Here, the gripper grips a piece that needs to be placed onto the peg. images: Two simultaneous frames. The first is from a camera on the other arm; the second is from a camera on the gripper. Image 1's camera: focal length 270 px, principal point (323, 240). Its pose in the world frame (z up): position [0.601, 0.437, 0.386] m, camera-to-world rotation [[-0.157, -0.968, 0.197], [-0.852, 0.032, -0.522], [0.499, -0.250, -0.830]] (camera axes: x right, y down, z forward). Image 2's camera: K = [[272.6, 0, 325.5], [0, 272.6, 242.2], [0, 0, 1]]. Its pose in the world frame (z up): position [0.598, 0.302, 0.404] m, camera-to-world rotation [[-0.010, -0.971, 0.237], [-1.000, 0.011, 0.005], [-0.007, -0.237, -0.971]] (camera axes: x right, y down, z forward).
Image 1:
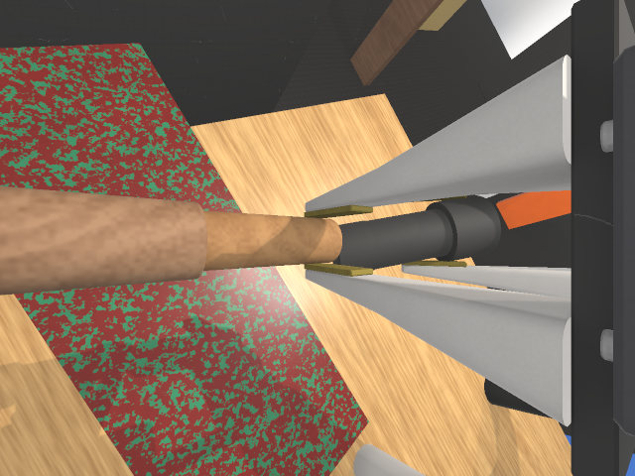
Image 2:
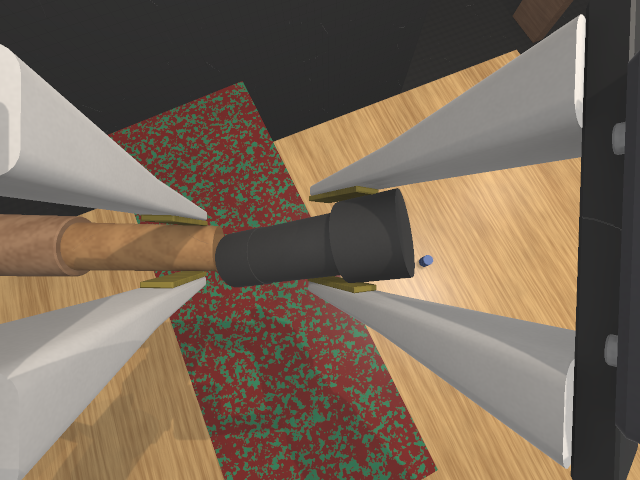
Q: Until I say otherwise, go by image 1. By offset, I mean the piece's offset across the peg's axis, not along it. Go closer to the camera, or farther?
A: Closer.
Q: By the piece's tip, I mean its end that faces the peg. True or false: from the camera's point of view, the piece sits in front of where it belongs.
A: False
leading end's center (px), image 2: (236, 260)
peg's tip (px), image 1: (327, 240)
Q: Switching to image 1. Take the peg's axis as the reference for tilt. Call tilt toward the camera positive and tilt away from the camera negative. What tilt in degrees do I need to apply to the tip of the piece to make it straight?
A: +31.7°
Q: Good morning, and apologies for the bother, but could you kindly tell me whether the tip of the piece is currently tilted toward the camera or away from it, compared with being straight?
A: Away
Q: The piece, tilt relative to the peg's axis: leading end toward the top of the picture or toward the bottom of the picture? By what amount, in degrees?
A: down, 9.3°
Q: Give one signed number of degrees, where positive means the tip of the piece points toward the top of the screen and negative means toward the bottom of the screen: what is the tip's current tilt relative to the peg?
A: -9.3
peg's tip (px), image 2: (219, 248)
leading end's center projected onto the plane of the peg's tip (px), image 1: (323, 252)
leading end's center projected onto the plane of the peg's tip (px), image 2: (220, 260)
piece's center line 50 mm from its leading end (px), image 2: (317, 246)
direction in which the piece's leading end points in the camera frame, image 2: [-0.90, 0.15, 0.41]
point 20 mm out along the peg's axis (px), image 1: (353, 240)
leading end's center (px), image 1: (333, 251)
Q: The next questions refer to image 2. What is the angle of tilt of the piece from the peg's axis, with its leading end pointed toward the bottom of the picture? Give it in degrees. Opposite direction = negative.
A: +8.2
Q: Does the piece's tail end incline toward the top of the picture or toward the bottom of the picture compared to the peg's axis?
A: up
